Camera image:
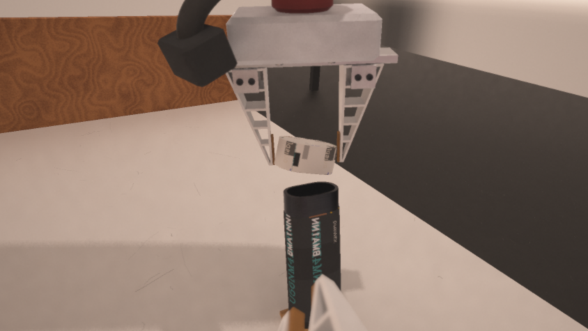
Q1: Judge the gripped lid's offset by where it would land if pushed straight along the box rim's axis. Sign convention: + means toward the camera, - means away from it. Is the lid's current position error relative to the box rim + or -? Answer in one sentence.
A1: The error is -.
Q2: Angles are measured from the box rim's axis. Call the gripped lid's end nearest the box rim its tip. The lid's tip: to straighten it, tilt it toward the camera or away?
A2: Away, by 4.7°.
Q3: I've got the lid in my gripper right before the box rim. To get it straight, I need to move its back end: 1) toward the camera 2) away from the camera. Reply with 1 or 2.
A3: 1
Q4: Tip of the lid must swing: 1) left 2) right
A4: 2
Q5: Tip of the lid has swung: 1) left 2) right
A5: 1
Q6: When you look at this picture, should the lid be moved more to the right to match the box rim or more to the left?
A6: right
